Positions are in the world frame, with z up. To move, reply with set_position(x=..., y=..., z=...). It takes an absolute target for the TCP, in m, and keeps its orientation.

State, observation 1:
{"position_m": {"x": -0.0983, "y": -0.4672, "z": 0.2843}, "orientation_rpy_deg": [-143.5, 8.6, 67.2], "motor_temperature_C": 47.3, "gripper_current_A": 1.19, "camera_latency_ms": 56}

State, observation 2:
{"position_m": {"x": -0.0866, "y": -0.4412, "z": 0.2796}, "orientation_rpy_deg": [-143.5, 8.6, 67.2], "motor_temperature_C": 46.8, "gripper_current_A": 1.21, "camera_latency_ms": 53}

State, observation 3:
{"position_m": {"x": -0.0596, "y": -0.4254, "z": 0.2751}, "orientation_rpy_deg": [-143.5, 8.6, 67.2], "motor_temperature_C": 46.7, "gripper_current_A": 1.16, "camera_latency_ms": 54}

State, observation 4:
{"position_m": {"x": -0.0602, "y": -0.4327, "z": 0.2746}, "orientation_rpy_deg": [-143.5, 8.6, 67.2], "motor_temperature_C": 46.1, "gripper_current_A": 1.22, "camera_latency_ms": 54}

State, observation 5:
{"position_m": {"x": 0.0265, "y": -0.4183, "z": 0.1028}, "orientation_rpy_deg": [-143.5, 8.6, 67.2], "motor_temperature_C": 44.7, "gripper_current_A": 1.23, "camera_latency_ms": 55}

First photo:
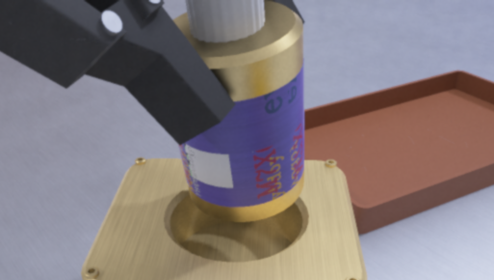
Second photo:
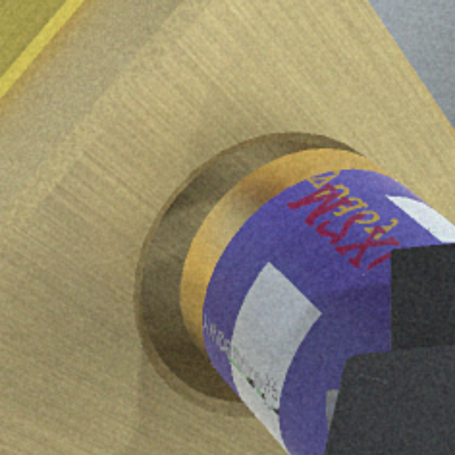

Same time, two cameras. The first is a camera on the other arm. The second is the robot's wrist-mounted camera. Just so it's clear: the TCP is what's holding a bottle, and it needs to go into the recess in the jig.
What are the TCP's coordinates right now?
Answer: {"x": 0.0265, "y": -0.4183, "z": 0.1028}
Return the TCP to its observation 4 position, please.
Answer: set_position(x=-0.0602, y=-0.4327, z=0.2746)
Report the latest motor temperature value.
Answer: 44.7 C
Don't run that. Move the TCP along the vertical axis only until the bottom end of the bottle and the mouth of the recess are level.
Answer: set_position(x=0.0265, y=-0.4183, z=0.0952)
